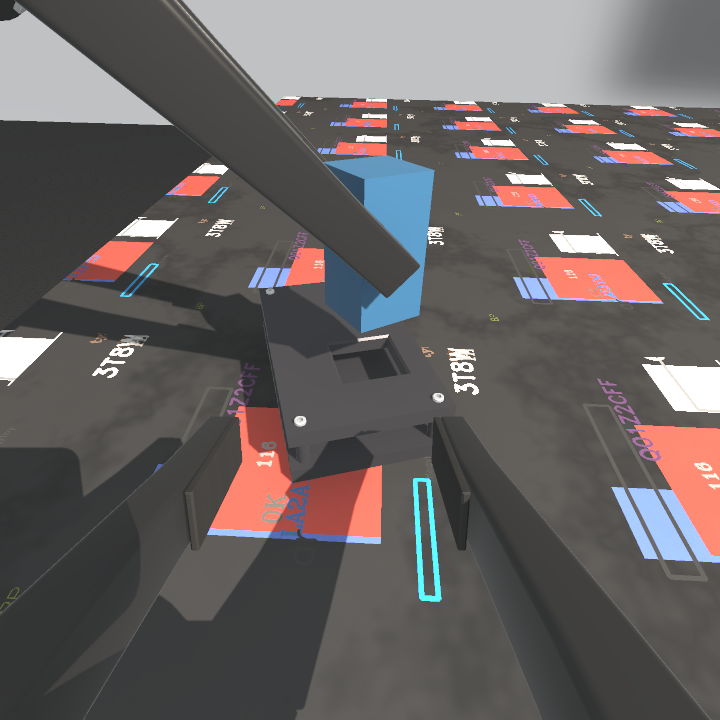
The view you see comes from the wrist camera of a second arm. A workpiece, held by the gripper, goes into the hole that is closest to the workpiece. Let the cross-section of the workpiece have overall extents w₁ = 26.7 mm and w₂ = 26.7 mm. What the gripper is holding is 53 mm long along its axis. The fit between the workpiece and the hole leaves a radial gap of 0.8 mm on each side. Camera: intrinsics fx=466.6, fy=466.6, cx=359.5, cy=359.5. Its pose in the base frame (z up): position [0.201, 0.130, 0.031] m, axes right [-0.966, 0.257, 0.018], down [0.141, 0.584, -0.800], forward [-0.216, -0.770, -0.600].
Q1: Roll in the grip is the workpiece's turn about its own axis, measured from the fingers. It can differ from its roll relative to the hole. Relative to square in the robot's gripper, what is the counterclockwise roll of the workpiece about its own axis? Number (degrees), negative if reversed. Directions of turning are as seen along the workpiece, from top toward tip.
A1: 17

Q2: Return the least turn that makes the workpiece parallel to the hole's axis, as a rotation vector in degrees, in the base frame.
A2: [-3, 1, 0]

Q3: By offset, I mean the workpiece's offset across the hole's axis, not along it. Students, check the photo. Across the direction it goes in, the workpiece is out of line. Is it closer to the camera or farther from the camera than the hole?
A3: Closer

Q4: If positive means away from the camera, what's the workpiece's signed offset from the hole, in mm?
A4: -6 mm

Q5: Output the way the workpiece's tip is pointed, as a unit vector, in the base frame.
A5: [0.02, 0.04, -1.00]

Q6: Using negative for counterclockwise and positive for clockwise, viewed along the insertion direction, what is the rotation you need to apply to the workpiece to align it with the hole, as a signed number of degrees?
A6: +17°

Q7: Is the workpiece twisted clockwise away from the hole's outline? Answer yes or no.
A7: No

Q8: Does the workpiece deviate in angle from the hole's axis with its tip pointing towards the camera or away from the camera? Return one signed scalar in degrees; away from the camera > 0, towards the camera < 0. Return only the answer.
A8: -3

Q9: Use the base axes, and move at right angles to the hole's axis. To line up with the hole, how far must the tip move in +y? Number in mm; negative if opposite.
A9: -6
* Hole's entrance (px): [366, 357]
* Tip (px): [371, 309]
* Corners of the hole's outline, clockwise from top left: [328, 343], [387, 335], [408, 372], [342, 382]
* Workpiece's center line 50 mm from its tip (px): [376, 176]
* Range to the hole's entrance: 20.5 cm

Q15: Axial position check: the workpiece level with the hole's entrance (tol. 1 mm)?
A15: No
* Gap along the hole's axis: 28 mm
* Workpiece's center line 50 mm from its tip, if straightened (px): [376, 177]
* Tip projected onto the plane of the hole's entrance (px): [369, 365]
